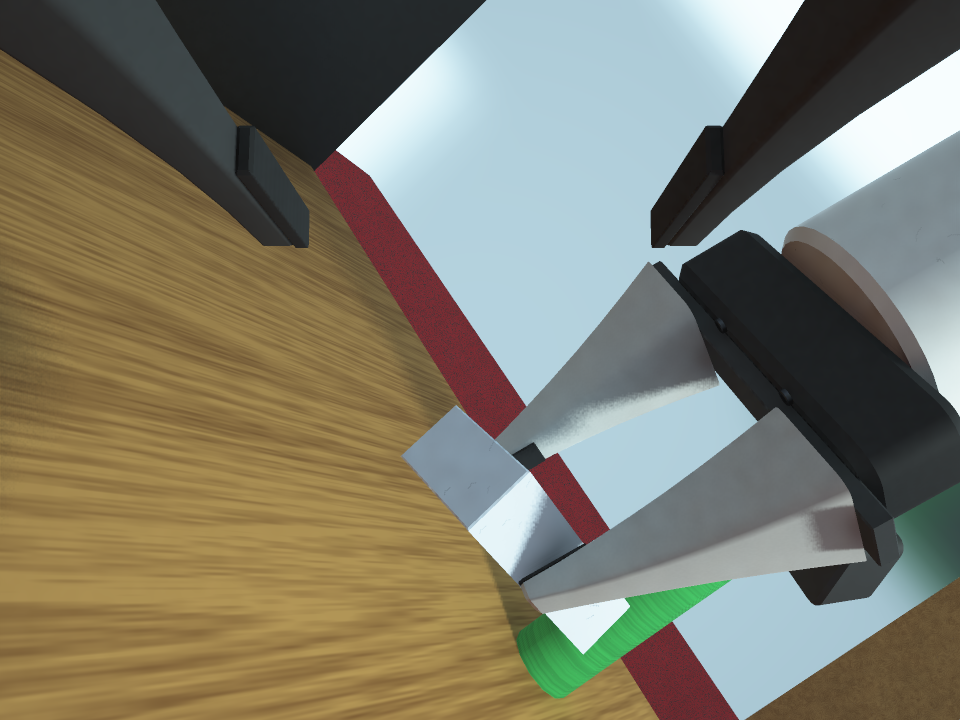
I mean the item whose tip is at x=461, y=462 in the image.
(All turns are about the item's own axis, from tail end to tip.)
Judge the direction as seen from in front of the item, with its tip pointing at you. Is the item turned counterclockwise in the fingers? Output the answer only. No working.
yes
